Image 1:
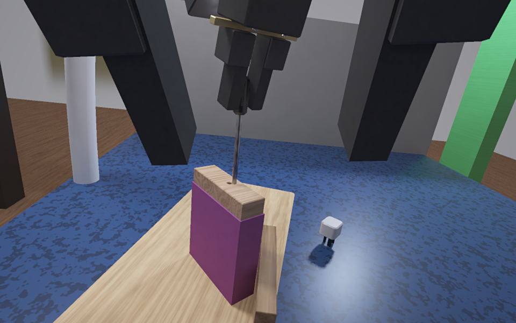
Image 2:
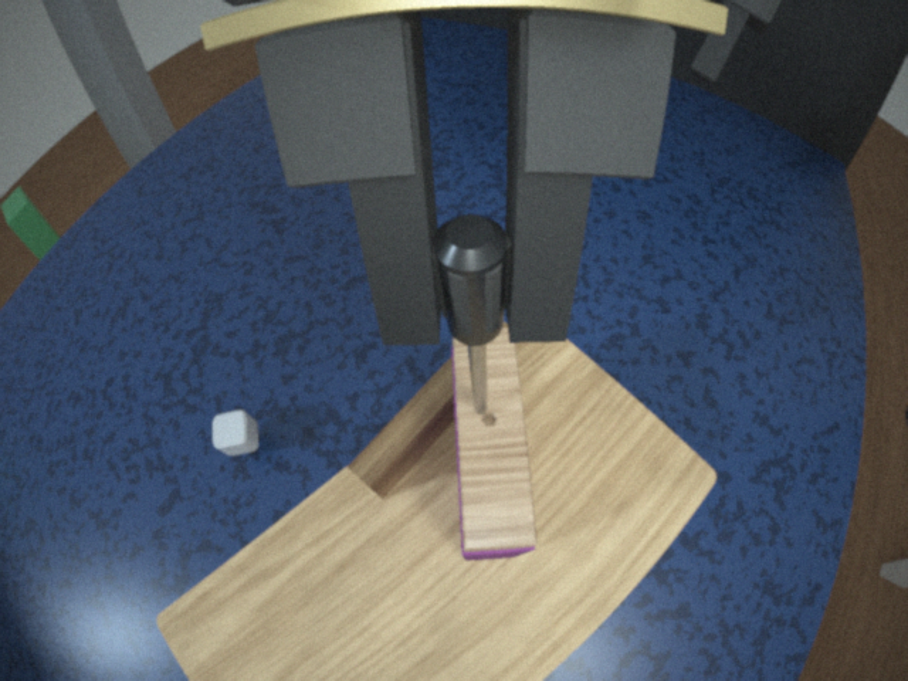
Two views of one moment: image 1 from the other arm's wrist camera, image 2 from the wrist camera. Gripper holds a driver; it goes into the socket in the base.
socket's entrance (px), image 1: [229, 182]
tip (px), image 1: [234, 183]
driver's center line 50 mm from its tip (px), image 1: [237, 141]
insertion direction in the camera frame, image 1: [-0.11, 0.94, 0.33]
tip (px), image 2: [480, 409]
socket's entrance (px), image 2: [489, 418]
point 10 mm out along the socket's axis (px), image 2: [490, 410]
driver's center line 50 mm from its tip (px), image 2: [478, 366]
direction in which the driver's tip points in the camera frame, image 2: [0.07, 0.44, 0.89]
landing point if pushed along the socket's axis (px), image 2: [480, 410]
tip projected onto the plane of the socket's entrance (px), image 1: [234, 183]
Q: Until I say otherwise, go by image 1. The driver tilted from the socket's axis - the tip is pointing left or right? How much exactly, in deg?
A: right, 0.8°
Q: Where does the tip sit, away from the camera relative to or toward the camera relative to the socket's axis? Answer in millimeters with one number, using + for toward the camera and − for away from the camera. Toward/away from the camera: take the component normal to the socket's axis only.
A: +1
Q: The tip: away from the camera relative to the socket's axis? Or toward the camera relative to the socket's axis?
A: toward
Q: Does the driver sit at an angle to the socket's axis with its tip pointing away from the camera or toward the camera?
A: toward
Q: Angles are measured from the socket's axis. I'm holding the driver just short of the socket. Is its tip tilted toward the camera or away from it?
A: Toward the camera.
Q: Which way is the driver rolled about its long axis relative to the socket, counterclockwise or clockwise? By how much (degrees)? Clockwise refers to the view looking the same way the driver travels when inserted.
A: clockwise, 2.8°
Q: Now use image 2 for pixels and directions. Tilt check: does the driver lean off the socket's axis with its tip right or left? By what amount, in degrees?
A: right, 1.4°
